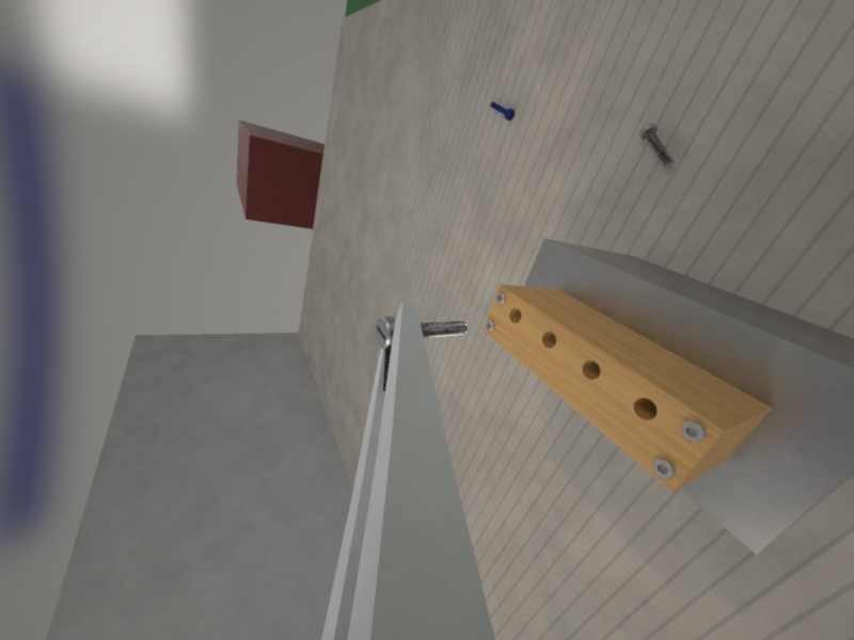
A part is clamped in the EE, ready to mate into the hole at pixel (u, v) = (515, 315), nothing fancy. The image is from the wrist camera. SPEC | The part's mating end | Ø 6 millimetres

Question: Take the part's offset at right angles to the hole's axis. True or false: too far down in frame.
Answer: True

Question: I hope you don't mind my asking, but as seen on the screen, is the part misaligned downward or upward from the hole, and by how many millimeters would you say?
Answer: Downward, 5.5 mm

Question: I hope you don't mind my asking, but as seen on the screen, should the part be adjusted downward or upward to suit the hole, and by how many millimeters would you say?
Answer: Upward, 5.5 mm

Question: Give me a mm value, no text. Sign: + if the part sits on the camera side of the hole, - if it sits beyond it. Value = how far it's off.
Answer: 8.1

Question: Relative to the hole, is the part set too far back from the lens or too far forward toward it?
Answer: Too far forward toward the lens, 8.1 mm.

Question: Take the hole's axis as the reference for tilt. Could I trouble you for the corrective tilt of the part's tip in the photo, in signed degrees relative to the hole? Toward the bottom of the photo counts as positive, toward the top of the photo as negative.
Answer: +2.0°

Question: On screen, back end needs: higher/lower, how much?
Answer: Higher, 2.0°

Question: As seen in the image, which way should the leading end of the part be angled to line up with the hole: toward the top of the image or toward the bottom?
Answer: bottom
